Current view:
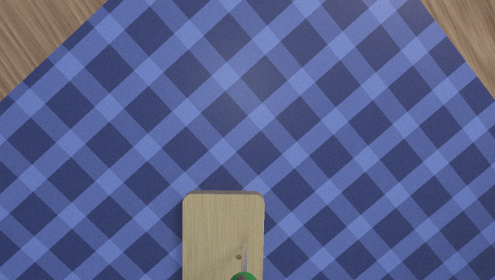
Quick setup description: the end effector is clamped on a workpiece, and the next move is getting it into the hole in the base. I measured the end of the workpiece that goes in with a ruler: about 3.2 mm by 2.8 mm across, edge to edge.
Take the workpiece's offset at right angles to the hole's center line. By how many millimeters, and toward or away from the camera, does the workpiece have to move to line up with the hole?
9.0 mm away from the camera.
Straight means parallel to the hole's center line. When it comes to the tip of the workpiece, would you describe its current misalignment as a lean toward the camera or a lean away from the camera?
Away
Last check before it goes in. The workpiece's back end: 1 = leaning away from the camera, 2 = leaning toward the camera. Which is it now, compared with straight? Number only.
2
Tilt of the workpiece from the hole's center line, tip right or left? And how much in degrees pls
0 degrees
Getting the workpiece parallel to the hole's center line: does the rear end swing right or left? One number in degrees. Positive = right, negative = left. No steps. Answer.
0
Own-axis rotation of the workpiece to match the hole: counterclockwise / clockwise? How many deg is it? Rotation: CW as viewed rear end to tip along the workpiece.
Unclear from this view: somewhere between 18 degrees clockwise and 31 degrees counterclockwise. I'd look again from closer, or from another side.
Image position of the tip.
x=244, y=244
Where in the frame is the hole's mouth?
x=238, y=257
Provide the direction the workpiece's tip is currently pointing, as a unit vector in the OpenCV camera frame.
[-0.06, 0.02, 1.00]
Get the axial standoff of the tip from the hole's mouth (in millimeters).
1.6 mm
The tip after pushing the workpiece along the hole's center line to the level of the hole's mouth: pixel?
x=244, y=243
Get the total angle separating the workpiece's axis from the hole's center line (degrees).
11 degrees
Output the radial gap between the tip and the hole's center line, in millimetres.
9.6 mm
